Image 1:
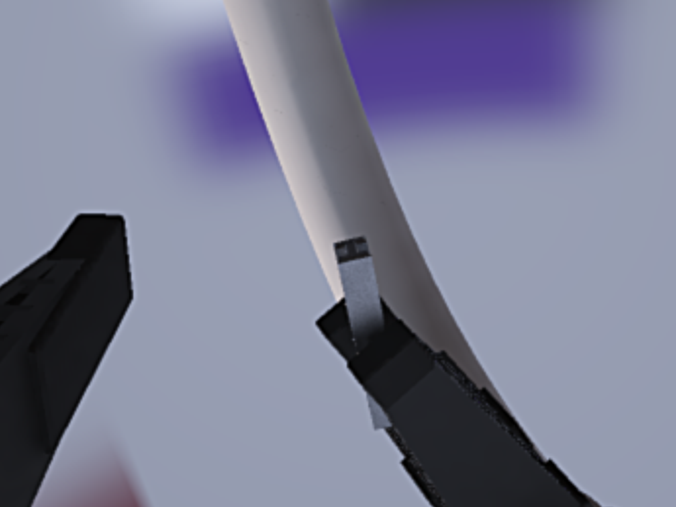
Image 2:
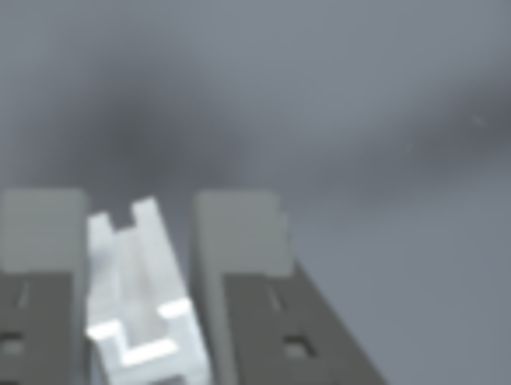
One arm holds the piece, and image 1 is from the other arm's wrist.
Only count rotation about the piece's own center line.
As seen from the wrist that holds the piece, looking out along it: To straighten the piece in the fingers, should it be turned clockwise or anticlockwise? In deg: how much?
clockwise, 18°

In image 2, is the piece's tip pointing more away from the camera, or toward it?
away
